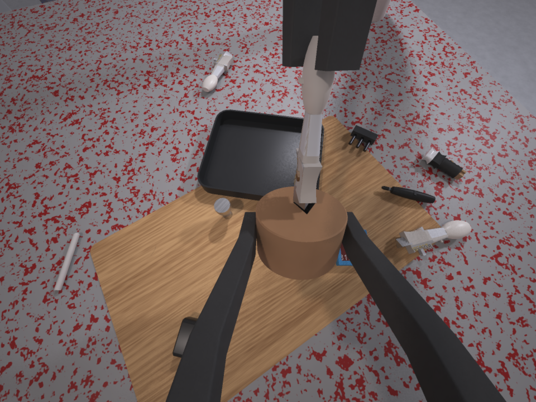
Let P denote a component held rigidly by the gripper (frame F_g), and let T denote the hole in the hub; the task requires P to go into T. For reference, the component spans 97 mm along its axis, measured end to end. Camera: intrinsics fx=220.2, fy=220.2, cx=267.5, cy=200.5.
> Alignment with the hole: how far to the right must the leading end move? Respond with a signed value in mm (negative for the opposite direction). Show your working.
Leading end at (302, 203), hole at (305, 205)
Gap along the axis ≈ 1.8 mm
Pushed straight in, it lands at (302, 205)
Its miss has a component of 2.8 px to the left
Scale that way ≈ 1.4 px/mm
Offset = 2.8 / 1.4 = 2.0 mm
Answer: 2.0
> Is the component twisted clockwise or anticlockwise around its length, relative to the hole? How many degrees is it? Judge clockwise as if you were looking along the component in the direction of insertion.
anticlockwise, 3°
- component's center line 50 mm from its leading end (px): (310, 135)
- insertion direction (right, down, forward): [0.00, 0.83, 0.56]
